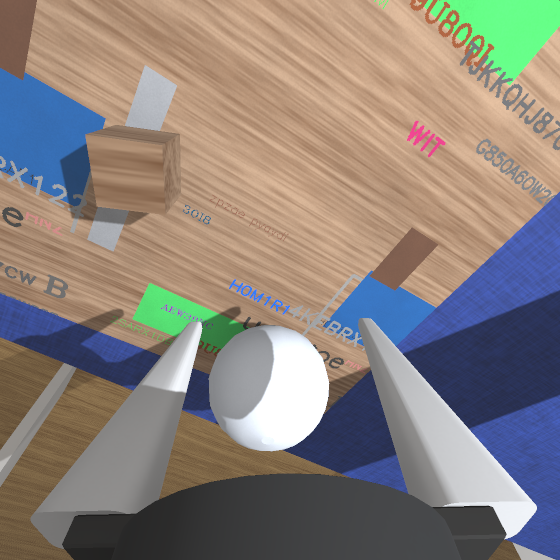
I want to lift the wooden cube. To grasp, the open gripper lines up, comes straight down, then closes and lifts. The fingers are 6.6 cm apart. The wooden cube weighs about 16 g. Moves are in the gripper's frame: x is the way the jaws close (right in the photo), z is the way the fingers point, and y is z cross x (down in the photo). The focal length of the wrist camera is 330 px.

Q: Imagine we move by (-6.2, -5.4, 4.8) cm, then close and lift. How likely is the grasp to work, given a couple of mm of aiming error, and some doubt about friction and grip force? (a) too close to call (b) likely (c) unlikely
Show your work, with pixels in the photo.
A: Open fingertips: (69, 169) and (213, 166)
Their height above the table: 1.5 cm
Way in: clear.
The fingers overlap it by 1.4 cm from their tips.
Width at the pads: 3.0 cm
Once gripped, the pads press on it about 10° from head-on.
Weight: about 16 g
Center of mass: (140, 168), 0.1 cm horizontally from the middle of where it's gripped
The pads can hold that.
Answer: b

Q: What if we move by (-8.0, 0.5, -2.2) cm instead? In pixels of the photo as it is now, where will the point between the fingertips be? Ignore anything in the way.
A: (67, 375)
